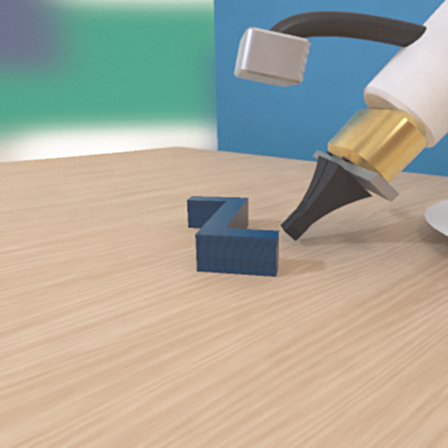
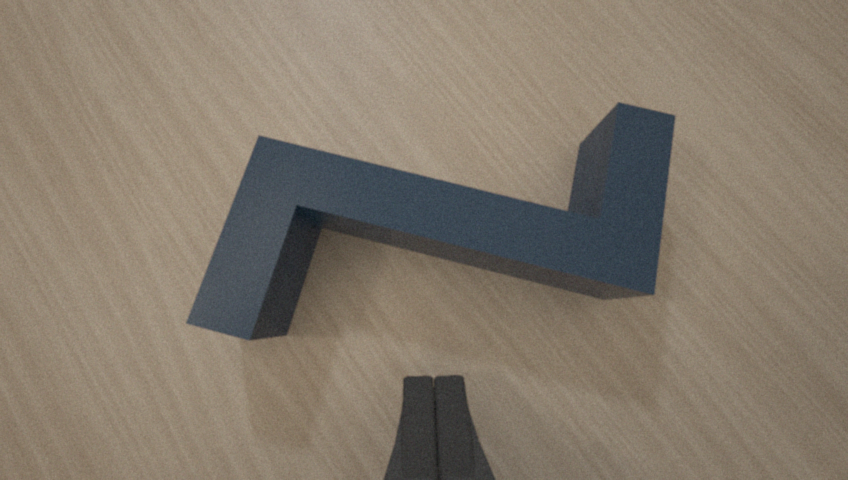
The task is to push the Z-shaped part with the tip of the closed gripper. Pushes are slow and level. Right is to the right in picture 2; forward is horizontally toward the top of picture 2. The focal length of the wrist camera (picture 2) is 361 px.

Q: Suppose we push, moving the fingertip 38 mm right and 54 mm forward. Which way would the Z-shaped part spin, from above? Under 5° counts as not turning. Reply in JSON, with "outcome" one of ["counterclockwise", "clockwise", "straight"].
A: {"outcome": "counterclockwise"}
